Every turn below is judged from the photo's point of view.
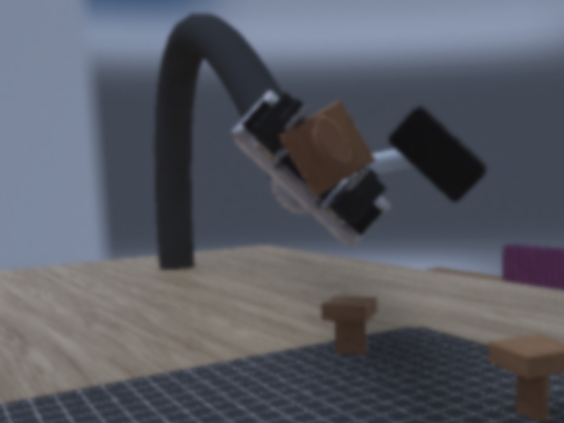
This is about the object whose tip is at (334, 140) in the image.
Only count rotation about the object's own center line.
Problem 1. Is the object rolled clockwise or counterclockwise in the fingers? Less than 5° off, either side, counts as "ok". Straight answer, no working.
Clockwise

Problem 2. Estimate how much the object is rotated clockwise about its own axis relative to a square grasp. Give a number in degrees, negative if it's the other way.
+16

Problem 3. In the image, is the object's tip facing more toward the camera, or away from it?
Toward
